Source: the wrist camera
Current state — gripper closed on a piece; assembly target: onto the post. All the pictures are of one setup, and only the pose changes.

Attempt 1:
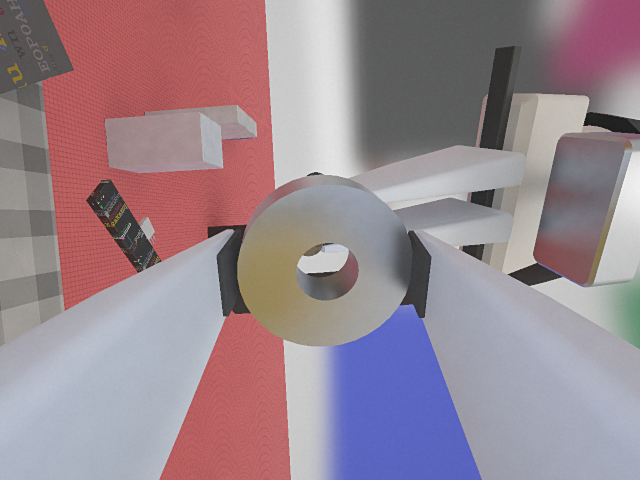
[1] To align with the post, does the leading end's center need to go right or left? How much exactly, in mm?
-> Left, 4.5 mm
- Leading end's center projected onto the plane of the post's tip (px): [321, 246]
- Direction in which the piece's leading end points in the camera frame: [-0.12, -0.35, 0.93]

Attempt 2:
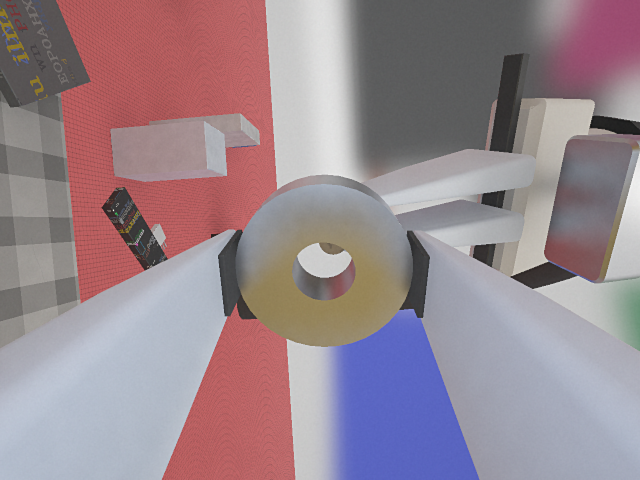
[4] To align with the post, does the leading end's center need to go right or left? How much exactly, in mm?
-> Right, 2.8 mm
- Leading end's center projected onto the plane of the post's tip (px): [325, 240]
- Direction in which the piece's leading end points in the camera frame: [0.02, -0.34, 0.94]

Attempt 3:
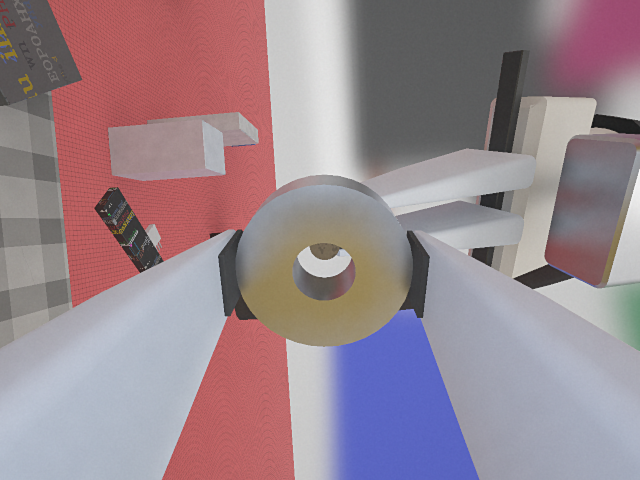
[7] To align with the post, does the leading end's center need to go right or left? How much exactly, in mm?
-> 0.0 mm
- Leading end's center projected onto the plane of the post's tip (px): [324, 246]
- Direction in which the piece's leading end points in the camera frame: [0.01, -0.35, 0.94]

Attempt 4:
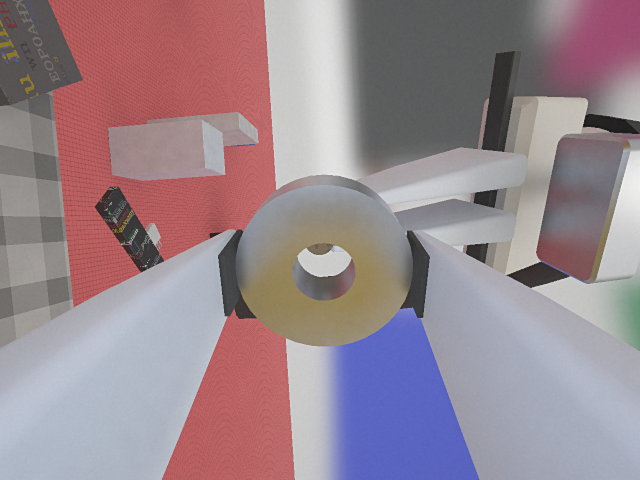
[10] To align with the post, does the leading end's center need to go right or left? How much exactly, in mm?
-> Left, 1.9 mm
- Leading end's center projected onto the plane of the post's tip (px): [324, 242]
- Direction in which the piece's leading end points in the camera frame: [0.02, -0.36, 0.93]
